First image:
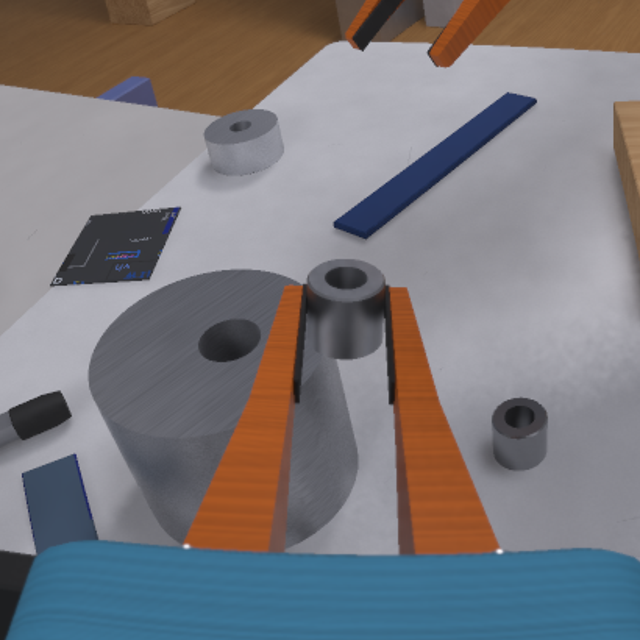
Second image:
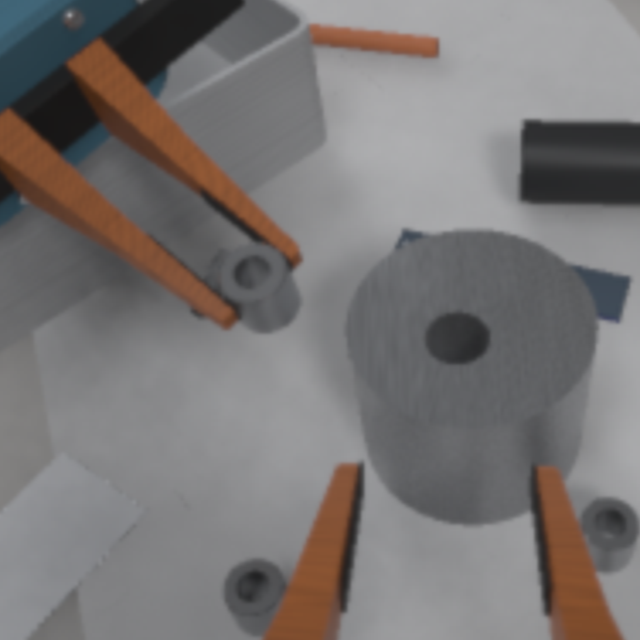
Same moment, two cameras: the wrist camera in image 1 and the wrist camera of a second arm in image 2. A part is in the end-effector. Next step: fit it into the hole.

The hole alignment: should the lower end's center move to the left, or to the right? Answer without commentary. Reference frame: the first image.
left
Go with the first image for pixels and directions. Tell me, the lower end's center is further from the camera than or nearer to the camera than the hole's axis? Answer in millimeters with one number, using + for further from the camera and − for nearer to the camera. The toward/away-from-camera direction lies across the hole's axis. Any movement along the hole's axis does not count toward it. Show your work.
The first image: lower end at (345, 336), hole at (229, 339)
The second image: lower end at (268, 303), hole at (457, 337)
Let g be the gap along the axis, d the offset away from the first image's camera, and s the offset to the right in the first image
s ≈ 25.3 mm
In the first image it looks -6.7 mm out along the axis: 0.78 g + 0.62 d - 0.05 s = -6.7
In the second image it looks 9.0 mm out along the axis: 0.6 g - 0.4 d - 0.69 s = 9.0
Solving: g = 20.8 mm, d = -34.9 mm
Final answer: -34.9
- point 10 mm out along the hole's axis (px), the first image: (219, 309)
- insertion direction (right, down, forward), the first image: [0.16, 0.85, 0.50]
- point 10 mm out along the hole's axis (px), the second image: (456, 312)
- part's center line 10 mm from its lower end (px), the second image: (256, 281)
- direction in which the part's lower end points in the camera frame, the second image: [0.08, 0.44, 0.89]
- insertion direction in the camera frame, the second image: [0.03, 0.60, 0.80]
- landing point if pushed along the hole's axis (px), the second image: (283, 357)
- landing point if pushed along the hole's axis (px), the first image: (360, 407)
